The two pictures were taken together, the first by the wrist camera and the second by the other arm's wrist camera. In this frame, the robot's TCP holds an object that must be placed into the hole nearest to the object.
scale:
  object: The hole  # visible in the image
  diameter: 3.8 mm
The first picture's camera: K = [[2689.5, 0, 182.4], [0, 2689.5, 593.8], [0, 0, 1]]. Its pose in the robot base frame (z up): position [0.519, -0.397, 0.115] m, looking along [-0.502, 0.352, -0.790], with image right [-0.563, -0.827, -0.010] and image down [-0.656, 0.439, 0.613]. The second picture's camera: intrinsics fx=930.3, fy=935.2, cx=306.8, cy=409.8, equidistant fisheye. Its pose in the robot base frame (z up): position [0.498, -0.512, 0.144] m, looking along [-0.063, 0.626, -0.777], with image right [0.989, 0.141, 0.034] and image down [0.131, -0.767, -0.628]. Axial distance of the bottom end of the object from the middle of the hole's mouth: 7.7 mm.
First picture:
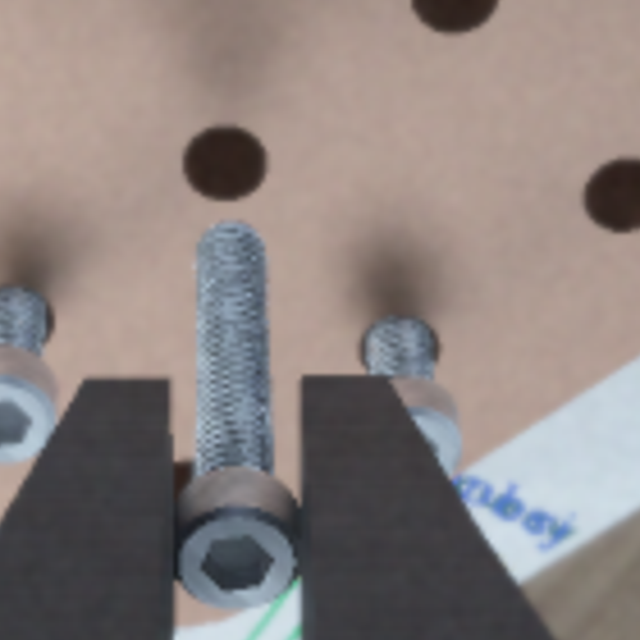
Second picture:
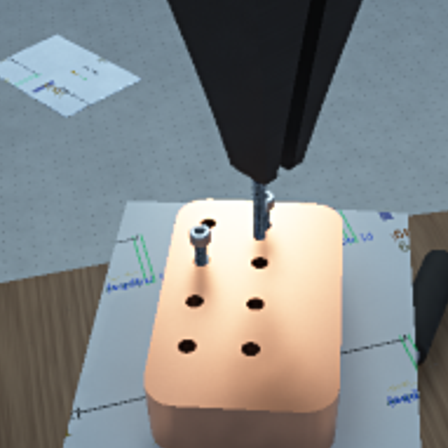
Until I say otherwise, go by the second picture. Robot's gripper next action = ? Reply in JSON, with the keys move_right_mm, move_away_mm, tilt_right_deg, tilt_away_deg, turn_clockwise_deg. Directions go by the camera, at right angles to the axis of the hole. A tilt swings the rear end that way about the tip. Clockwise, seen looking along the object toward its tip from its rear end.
{"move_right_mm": 0.0, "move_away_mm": 0.3, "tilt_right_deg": 0, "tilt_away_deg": 0, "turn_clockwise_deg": 0}
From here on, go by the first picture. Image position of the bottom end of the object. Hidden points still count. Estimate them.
(230,249)
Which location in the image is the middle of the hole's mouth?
(225,163)
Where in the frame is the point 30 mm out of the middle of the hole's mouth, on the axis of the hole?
(227,579)
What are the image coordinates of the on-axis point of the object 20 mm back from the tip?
(236,534)
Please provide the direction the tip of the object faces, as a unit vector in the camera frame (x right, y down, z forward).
[0.00, -0.61, 0.79]
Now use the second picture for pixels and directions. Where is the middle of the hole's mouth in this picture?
(259,263)
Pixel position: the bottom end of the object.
(259,236)
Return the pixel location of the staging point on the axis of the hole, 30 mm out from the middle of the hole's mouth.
(259,148)
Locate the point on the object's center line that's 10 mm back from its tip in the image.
(259,199)
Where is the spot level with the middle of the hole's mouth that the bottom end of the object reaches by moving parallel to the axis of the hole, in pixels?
(259,263)
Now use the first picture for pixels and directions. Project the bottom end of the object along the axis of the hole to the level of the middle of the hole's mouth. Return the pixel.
(230,159)
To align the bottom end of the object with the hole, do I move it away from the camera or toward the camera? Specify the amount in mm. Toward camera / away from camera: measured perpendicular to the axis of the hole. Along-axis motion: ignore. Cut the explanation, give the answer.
away, 0.2 mm
